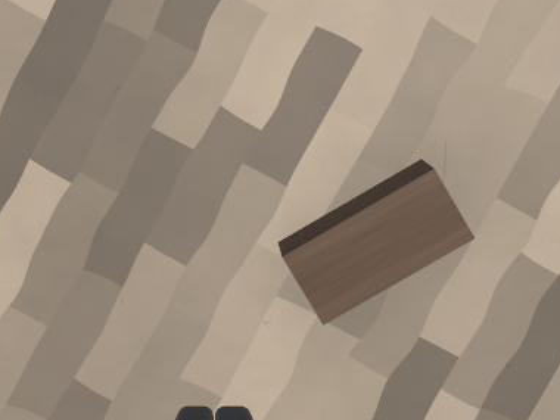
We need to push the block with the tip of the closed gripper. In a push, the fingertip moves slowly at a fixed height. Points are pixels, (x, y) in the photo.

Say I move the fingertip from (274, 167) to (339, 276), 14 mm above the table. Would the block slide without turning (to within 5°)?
No
